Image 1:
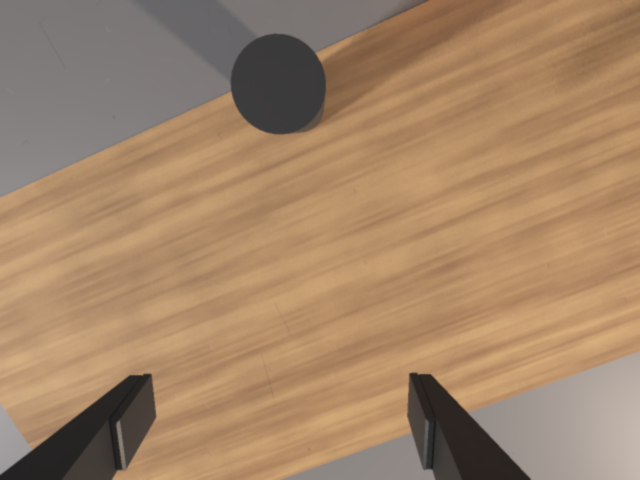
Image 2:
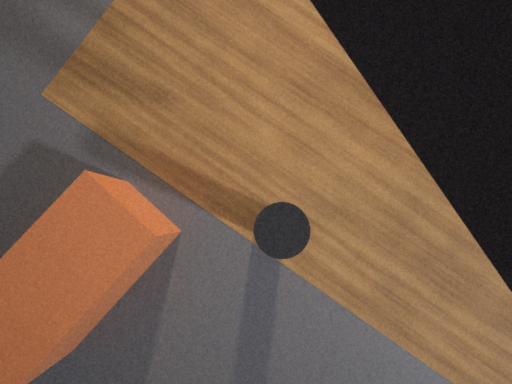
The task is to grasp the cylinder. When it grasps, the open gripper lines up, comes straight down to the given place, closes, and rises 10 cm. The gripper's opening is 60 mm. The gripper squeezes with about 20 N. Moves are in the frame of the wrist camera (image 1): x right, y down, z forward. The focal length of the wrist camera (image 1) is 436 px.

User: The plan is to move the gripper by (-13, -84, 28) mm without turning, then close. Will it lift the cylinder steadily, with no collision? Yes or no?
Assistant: Yes

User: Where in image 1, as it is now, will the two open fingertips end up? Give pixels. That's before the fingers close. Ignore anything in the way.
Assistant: (148, 83) and (347, 82)
